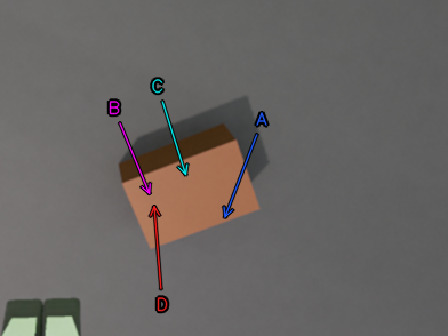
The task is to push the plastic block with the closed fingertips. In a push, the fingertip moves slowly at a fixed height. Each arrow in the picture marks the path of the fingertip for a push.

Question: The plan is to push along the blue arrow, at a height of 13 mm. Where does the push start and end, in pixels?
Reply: From (256, 134) to (225, 216)

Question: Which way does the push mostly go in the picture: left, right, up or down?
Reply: down

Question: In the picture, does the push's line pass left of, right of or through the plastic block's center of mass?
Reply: Right of it

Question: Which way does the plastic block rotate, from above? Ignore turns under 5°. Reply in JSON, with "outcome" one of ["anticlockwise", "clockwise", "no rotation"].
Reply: {"outcome": "clockwise"}
